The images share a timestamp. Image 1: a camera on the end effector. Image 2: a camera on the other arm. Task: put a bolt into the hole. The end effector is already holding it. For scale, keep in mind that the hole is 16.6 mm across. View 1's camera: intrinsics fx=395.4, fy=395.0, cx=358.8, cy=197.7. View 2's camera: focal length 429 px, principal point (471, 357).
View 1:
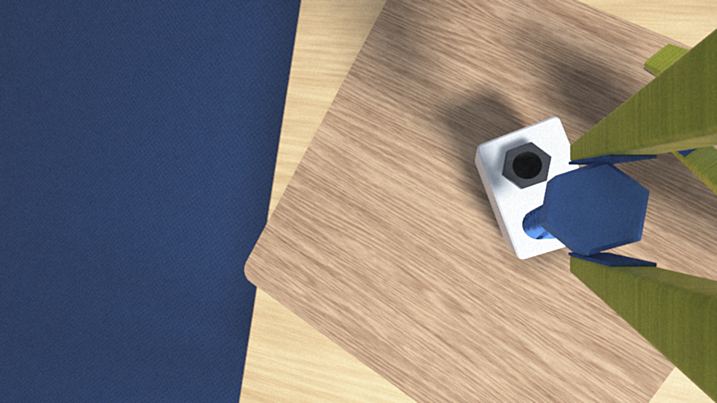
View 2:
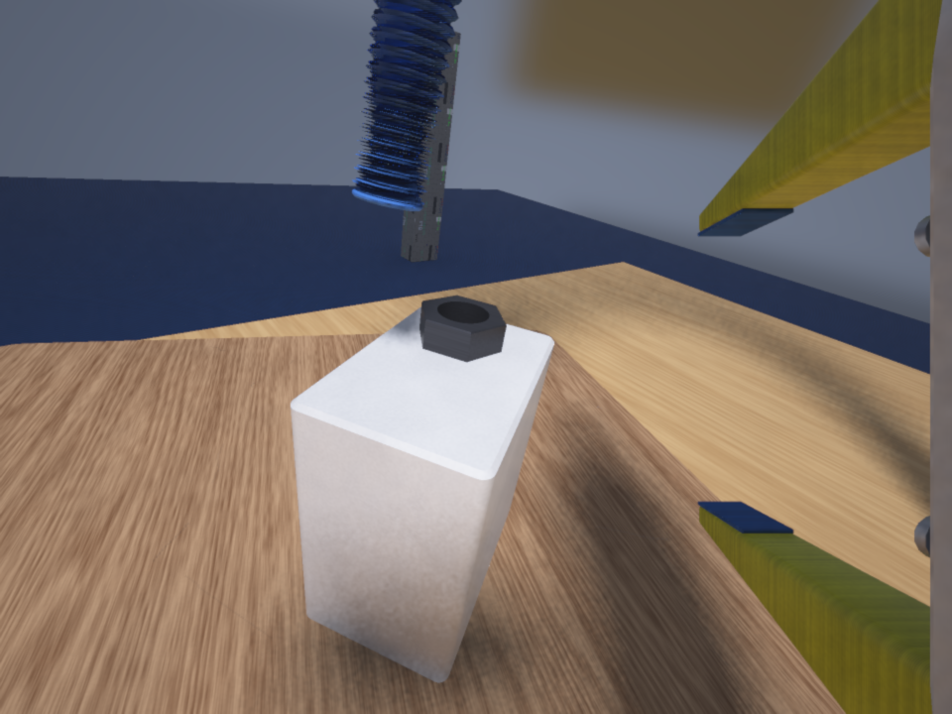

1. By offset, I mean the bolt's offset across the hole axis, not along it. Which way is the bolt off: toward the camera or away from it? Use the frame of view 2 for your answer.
Toward the camera, 24.7 mm.

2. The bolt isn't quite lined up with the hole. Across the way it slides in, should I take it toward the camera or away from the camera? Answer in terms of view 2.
away

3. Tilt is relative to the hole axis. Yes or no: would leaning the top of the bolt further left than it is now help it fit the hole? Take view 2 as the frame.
yes

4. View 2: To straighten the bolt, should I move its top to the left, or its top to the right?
Top to the left

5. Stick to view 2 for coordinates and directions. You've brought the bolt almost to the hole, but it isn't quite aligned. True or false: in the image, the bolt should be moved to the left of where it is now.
False

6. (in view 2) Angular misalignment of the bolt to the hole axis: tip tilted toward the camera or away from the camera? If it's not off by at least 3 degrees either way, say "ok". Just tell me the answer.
Toward

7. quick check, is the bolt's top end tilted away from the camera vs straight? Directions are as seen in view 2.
yes
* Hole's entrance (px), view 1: (527, 165)
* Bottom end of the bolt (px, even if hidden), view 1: (537, 224)
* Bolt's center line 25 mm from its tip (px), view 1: (548, 221)
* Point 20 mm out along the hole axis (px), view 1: (532, 162)
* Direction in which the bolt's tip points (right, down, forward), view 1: [0.25, 0.12, 0.96]
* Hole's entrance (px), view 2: (463, 311)
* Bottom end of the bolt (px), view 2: (387, 202)
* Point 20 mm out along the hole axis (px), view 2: (472, 249)
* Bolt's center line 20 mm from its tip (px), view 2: (403, 99)
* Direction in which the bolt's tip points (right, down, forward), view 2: [-0.23, 0.88, 0.40]
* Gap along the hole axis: 34.4 mm
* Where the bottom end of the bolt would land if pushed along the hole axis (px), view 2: (381, 340)
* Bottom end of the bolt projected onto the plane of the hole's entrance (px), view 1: (527, 221)

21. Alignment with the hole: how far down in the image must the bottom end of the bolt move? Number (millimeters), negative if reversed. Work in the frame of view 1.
-33.2

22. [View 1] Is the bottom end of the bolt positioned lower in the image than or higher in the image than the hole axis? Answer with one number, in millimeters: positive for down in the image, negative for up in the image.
33.2
